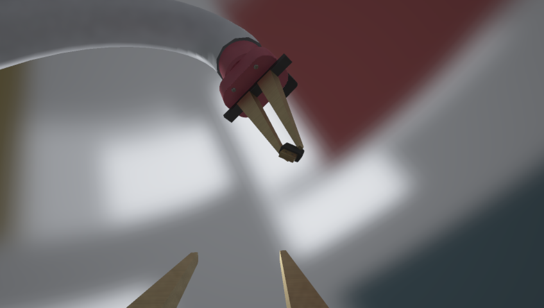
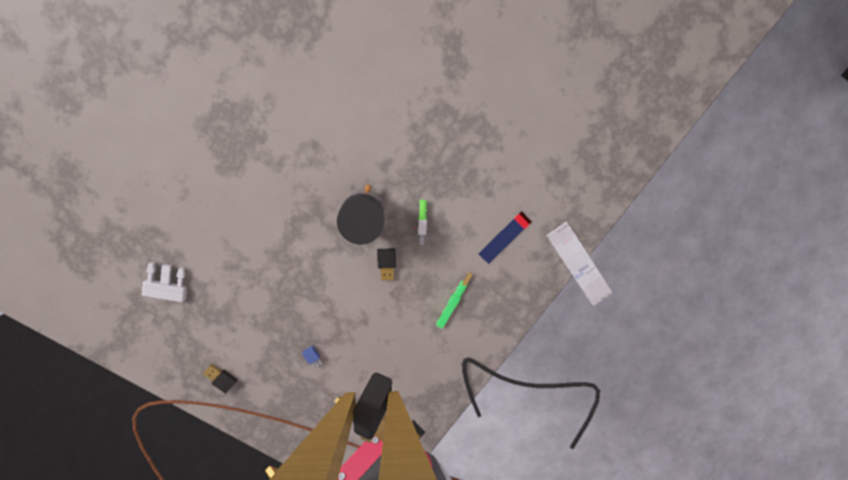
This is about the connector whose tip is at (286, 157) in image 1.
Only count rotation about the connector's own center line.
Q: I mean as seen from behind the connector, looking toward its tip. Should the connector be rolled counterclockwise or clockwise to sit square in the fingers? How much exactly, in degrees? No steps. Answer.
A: counterclockwise, 25 degrees
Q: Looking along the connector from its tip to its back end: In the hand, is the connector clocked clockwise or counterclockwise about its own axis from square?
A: counterclockwise
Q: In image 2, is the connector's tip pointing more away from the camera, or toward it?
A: away
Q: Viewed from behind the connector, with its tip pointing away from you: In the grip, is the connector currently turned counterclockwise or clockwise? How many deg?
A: clockwise, 25 degrees
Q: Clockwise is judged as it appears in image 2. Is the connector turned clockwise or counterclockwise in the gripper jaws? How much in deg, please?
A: clockwise, 25 degrees
